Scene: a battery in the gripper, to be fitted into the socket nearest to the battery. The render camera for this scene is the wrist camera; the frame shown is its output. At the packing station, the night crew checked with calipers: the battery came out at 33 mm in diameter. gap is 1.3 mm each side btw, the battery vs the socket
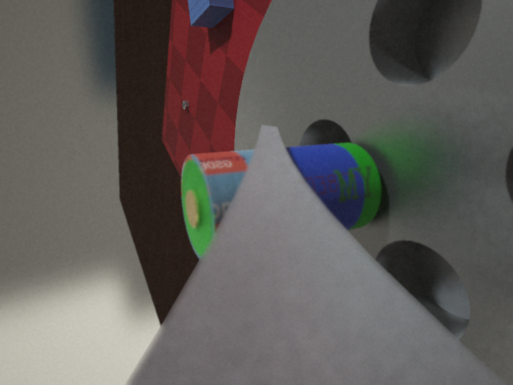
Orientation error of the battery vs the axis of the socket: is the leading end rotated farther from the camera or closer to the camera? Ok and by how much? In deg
3.6° closer
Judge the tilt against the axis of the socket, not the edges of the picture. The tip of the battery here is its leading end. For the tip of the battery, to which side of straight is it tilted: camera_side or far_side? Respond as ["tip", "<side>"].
["tip", "camera_side"]
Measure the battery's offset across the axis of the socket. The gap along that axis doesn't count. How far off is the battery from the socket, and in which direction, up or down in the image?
11 mm down
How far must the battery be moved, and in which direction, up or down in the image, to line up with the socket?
11 mm up
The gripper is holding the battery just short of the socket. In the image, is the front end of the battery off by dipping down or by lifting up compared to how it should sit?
down
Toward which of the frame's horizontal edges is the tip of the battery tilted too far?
Toward the bottom edge
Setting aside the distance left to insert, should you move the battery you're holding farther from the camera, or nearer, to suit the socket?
Farther
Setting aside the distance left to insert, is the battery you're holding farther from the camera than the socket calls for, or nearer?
Nearer
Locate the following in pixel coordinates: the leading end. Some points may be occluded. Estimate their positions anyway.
(348,185)
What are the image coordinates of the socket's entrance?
(324,161)
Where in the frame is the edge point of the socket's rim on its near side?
(355,155)
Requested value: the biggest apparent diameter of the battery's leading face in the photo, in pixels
86
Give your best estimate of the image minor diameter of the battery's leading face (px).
59
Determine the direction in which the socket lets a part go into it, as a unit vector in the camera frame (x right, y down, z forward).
[0.86, -0.15, 0.49]
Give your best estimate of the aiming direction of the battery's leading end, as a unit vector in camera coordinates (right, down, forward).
[0.89, -0.12, 0.44]
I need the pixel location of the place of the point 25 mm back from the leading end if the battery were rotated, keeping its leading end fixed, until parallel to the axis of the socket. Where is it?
(296,196)
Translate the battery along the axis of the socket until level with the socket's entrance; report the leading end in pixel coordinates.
(353,184)
